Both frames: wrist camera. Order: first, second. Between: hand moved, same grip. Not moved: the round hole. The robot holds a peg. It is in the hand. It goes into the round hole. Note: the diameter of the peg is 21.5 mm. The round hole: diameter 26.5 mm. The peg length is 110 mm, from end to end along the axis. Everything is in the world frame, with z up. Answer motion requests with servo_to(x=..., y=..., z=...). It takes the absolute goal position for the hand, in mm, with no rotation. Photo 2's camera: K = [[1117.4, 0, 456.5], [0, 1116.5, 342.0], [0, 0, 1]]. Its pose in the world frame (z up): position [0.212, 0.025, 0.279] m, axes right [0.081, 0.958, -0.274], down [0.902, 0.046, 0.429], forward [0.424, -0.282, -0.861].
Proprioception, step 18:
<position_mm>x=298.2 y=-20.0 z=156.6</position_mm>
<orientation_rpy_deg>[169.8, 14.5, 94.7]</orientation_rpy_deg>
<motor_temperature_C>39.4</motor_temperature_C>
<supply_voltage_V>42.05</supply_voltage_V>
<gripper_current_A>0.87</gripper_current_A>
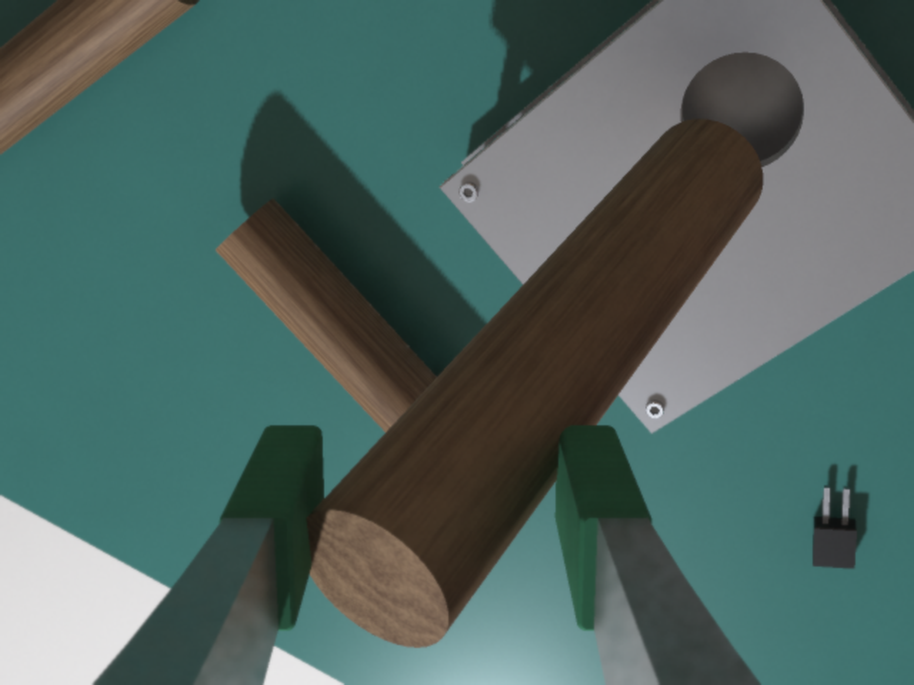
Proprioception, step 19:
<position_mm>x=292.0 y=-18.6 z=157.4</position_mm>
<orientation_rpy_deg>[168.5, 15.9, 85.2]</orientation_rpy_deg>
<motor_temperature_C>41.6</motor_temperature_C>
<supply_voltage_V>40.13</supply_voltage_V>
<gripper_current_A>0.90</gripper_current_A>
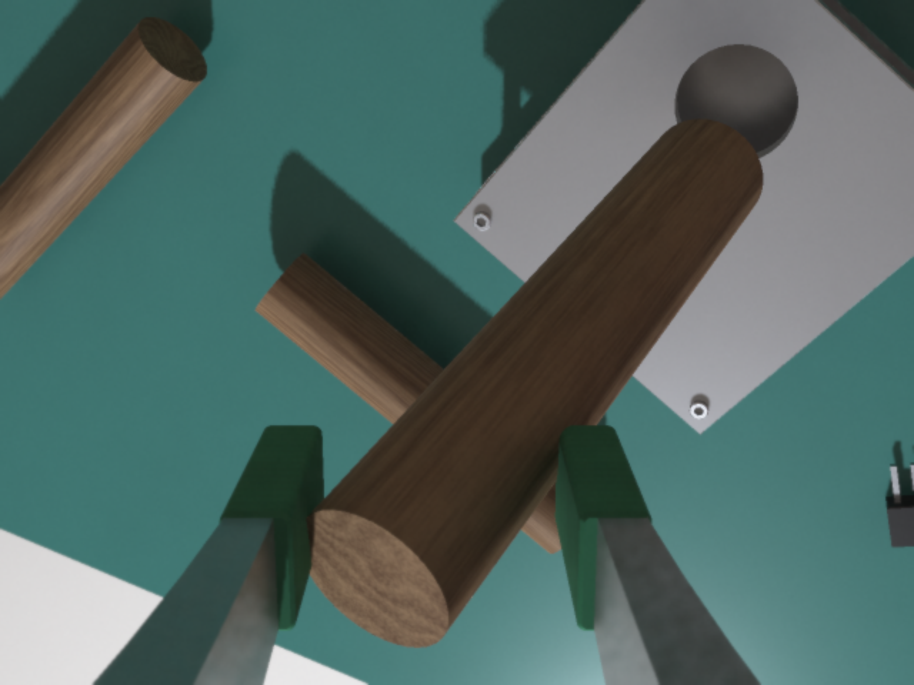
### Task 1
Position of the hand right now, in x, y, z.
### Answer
x=292.0 y=-18.6 z=157.4
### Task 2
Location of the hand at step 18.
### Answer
x=298.2 y=-20.0 z=156.6
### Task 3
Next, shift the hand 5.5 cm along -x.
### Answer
servo_to(x=237.0, y=-18.6, z=157.4)
